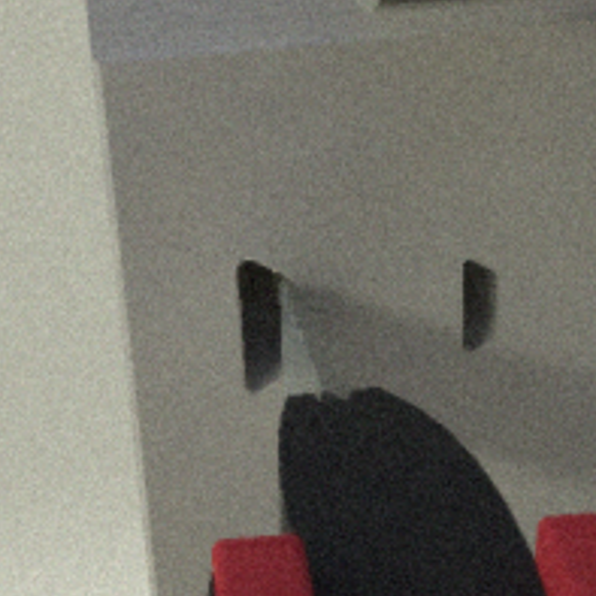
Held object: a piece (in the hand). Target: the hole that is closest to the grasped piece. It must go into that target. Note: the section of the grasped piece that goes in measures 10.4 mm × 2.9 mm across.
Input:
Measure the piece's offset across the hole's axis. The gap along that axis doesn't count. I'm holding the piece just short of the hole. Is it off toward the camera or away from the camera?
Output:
It's off away from the camera.
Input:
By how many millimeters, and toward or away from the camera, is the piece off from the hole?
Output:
1 mm away from the camera.
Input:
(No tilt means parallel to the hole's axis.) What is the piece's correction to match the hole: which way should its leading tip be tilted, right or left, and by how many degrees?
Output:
Right, 2 degrees
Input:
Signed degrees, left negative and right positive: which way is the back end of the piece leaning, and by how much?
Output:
+2°
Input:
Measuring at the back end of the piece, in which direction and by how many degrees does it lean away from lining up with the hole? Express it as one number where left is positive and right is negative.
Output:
-2°
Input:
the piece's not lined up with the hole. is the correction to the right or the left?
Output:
to the left
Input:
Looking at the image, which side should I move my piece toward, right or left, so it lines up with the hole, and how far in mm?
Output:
Left, 2 mm
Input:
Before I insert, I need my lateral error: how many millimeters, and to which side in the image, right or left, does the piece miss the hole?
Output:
2 mm, right
